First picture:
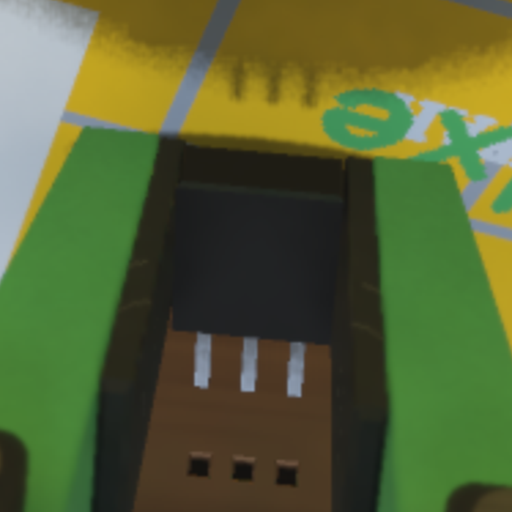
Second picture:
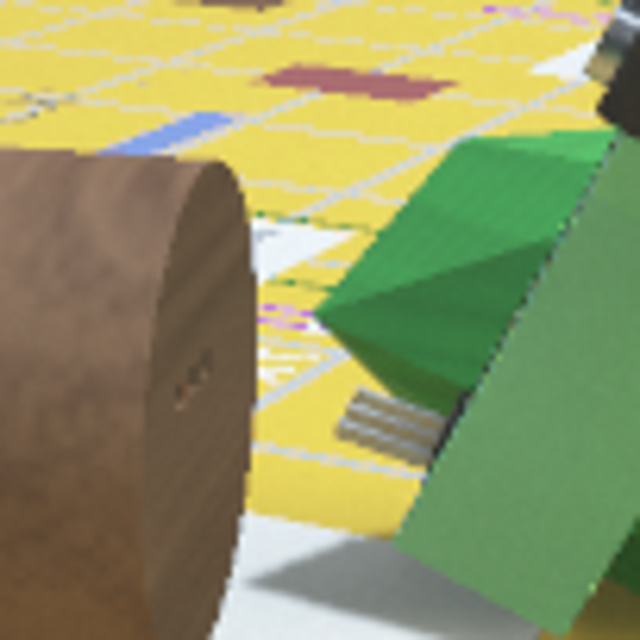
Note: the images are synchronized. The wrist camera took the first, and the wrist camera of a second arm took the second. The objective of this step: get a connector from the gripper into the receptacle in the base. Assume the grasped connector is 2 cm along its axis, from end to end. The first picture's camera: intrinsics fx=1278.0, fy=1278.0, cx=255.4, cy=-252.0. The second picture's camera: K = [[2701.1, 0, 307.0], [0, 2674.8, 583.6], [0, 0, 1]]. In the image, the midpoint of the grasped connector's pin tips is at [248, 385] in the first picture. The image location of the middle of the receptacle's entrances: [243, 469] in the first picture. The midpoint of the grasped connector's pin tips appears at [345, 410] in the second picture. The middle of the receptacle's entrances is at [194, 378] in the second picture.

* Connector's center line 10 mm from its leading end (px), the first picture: [254, 281]
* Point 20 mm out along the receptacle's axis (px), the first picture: [249, 337]
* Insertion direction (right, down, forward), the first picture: [-0.03, 0.80, 0.60]
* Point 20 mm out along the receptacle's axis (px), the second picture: [489, 400]
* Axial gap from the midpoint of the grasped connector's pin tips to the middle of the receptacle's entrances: 10.4 mm
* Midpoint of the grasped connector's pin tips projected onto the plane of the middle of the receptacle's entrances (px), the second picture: [194, 399]
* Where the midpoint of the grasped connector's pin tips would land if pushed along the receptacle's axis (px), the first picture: [244, 450]
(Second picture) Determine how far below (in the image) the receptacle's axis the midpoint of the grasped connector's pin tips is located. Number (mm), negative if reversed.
+1.4
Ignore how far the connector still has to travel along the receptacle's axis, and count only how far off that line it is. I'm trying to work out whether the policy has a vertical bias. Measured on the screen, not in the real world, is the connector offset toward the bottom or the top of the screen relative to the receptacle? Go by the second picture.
Bottom
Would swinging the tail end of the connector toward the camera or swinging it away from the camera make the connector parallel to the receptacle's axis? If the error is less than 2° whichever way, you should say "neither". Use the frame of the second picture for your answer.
Toward
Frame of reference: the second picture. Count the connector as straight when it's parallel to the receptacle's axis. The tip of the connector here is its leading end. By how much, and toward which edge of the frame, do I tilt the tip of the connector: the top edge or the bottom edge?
15.5° toward the bottom edge
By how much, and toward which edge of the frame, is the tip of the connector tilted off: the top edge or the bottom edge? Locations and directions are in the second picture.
15.5° toward the top edge
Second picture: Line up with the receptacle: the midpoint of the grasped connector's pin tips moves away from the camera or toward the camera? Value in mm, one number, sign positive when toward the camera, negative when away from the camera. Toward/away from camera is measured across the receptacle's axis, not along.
+0.5
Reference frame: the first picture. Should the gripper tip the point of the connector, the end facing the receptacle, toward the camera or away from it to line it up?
Away from it
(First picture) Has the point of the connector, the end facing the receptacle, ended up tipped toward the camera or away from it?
Toward the camera
